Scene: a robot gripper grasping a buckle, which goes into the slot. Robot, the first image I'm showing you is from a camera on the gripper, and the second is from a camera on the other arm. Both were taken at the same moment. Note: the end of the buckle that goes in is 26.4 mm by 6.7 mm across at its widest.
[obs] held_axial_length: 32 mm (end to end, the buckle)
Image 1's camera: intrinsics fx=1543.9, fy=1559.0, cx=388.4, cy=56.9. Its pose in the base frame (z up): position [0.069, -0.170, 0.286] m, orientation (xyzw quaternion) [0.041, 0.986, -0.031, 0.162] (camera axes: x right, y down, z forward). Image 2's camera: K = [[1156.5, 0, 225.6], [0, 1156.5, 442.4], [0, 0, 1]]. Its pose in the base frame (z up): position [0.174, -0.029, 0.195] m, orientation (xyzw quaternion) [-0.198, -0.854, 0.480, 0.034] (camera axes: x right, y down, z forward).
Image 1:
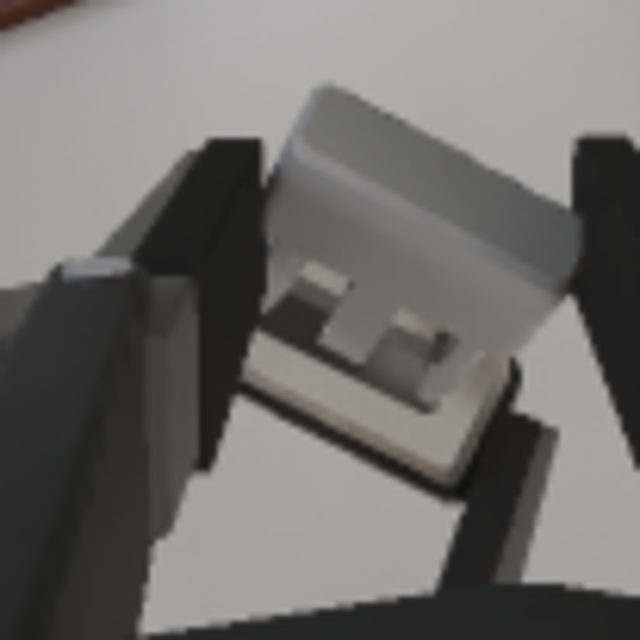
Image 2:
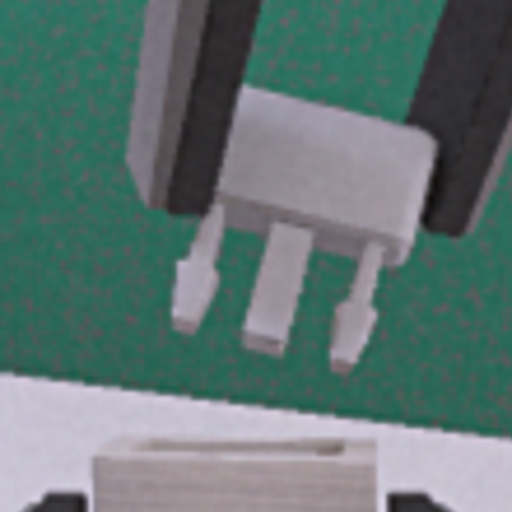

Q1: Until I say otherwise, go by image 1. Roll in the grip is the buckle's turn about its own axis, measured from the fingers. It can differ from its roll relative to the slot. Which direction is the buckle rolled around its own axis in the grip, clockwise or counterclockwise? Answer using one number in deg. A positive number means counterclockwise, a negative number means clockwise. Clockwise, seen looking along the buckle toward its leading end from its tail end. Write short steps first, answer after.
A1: Across its leading end, its midline runs from (254, 280) to (445, 382)
Square in the fingers, that would run from (244, 316) to (452, 346)
So it's rolled about 22° clockwise
Final answer: -22

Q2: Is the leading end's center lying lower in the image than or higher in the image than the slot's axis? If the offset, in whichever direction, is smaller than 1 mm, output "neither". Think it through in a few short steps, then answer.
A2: Leading end at (350, 331), slot at (343, 335)
Gap along the axis ≈ 13.6 mm
Pushed straight in, it lands at (361, 356)
Its miss has a component of 21.6 px down in the image
Scale that way ≈ 8.47 px/mm
Offset = 21.6 / 8.47 = 2.6 mm
Final answer: Lower

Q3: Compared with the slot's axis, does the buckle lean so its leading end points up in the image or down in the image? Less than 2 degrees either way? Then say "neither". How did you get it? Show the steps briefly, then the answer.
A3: Leading end at (350, 331)
30 mm back along its center line: (437, 195)
If it were straight, that would be at (317, 260)
The difference has a component of 71.3 px up in the image
At about 10.42 px/mm, that's 71.3 / 10.42 = 6.8 mm
Its tail end leans asin(6.8 / 30) = 13° that way, so its leading end points down in the image
Final answer: Down

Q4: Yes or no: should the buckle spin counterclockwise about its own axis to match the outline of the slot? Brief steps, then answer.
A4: Across its leading end, its midline runs from (254, 280) to (445, 382)
Matched to the slot, that would run from (257, 275) to (443, 387)
So it's rolled about 3° counterclockwise
Final answer: No

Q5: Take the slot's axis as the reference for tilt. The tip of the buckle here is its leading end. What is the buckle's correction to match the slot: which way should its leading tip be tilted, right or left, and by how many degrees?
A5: Right, 22 degrees

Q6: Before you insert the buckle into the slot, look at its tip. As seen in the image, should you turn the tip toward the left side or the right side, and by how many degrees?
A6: The right side, 22 degrees
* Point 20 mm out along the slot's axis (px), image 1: (323, 295)
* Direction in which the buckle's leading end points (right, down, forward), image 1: [-0.30, 0.56, 0.77]
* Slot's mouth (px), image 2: (239, 447)
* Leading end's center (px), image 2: (262, 346)
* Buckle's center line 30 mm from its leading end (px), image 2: (320, 136)
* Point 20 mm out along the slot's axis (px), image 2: (238, 295)
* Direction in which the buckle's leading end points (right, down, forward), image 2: [-0.27, 0.95, -0.18]
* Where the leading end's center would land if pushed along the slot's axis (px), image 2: (261, 449)
